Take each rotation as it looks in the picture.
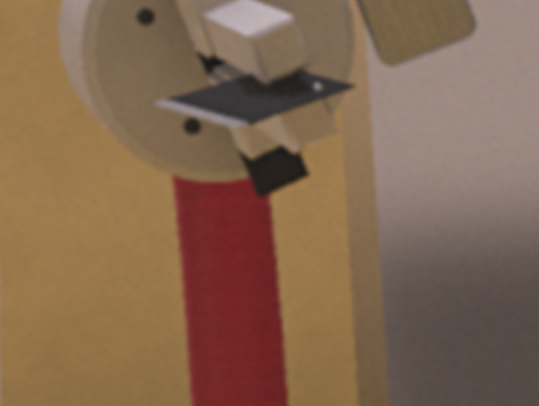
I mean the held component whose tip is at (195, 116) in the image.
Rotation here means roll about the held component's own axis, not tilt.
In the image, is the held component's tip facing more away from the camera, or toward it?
Toward
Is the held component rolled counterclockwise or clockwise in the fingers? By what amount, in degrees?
Clockwise, 23°
